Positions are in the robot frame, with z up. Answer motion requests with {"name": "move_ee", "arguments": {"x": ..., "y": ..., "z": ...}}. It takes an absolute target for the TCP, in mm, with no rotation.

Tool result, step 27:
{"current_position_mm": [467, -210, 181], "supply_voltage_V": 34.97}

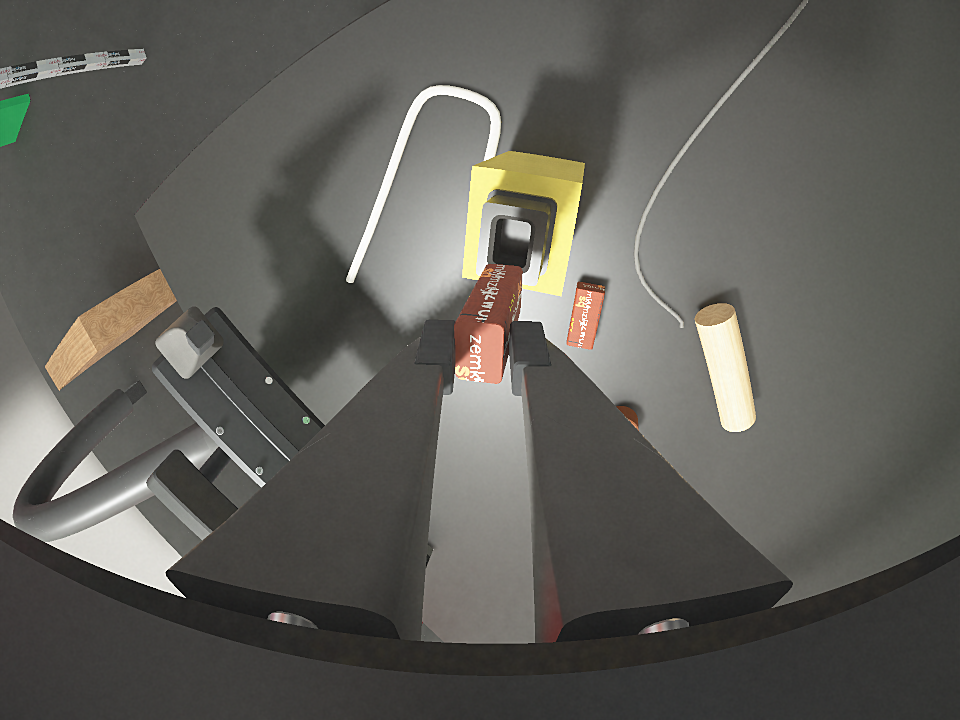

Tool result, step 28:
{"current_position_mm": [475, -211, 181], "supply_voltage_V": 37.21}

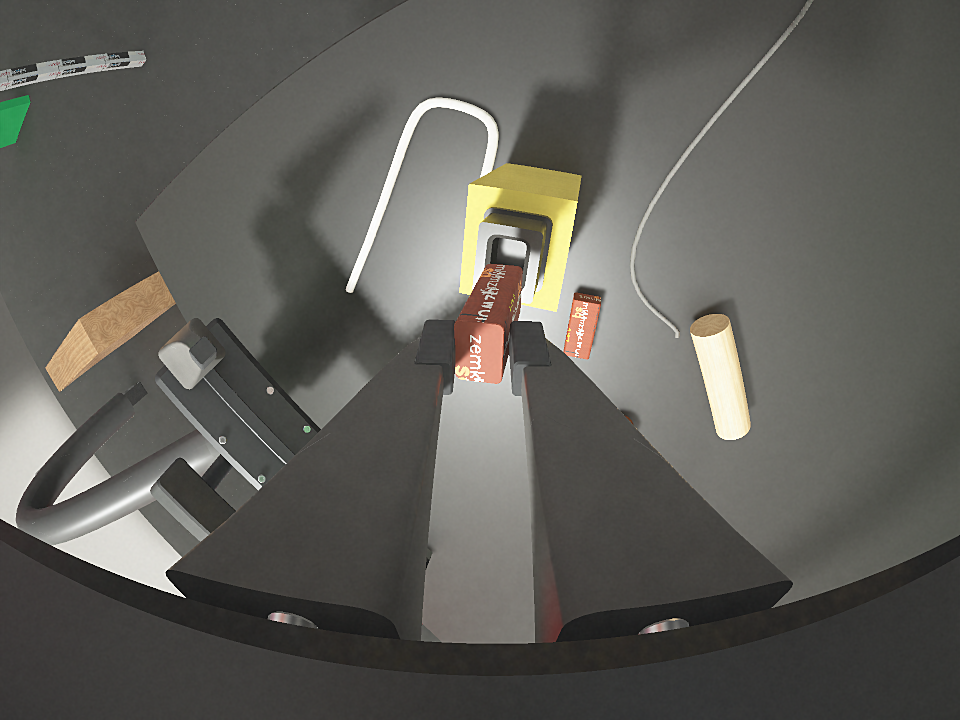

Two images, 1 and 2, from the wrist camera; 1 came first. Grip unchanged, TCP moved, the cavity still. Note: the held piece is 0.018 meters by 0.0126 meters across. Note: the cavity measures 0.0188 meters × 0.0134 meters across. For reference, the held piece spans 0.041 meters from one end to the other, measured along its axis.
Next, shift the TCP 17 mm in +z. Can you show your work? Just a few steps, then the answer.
Now at [475, -211, 181]
Move by [0, 0, 17]
x: 475 + 0 = 475
y: -211 + 0 = -211
z: 181 + 17 = 198
So: {"name": "move_ee", "arguments": {"x": 475, "y": -211, "z": 198}}
